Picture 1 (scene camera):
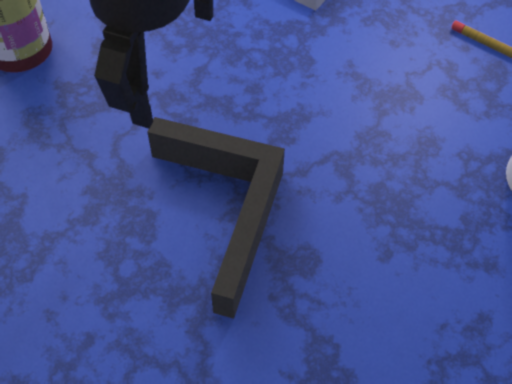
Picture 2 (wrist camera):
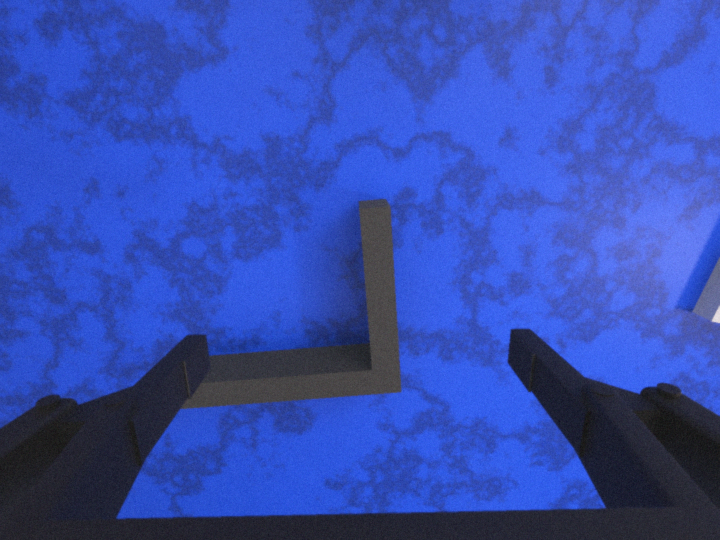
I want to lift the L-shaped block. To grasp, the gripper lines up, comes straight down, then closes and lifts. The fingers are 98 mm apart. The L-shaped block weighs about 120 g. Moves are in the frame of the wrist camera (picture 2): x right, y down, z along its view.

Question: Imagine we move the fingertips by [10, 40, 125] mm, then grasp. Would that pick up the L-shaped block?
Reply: No.
